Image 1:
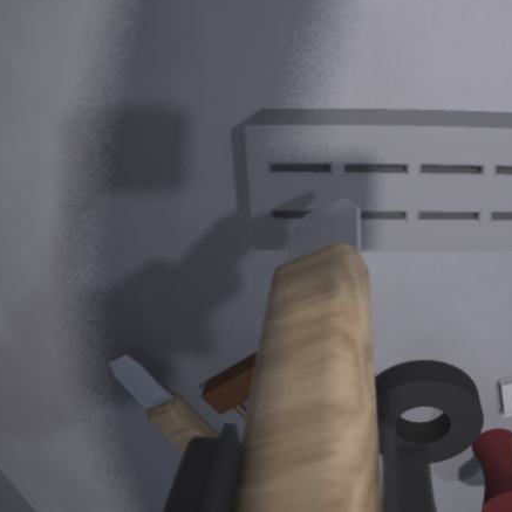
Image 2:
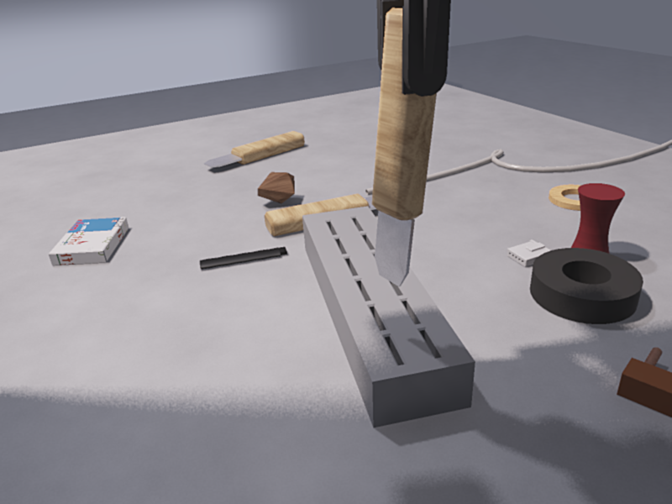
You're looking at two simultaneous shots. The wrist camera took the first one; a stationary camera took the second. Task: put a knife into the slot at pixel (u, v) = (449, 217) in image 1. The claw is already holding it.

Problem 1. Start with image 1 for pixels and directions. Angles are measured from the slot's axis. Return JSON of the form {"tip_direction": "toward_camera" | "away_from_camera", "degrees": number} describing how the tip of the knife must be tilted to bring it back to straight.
{"tip_direction": "away_from_camera", "degrees": 6}

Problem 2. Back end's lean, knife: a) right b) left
a

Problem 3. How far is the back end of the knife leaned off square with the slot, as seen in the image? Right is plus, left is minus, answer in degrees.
2°

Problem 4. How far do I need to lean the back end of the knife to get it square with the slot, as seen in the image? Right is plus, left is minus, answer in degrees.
-2°

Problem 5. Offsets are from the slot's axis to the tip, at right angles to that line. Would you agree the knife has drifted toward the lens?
Yes

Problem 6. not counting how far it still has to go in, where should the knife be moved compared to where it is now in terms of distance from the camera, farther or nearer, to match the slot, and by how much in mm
farther, 18.1 mm

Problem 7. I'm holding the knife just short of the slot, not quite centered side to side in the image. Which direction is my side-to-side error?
Leftward.

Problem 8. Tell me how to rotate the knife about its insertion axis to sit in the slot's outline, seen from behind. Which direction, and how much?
Clockwise, 25 degrees

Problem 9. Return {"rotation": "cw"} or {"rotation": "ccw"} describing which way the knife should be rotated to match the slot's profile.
{"rotation": "cw"}

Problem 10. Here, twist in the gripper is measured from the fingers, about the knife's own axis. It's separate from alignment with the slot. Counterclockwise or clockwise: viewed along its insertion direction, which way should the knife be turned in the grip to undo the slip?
It should be turned clockwise in the grip.

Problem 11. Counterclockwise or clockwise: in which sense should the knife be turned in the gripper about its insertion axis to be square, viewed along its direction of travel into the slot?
Clockwise

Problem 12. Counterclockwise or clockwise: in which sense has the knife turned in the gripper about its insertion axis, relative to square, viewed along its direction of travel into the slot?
Counterclockwise
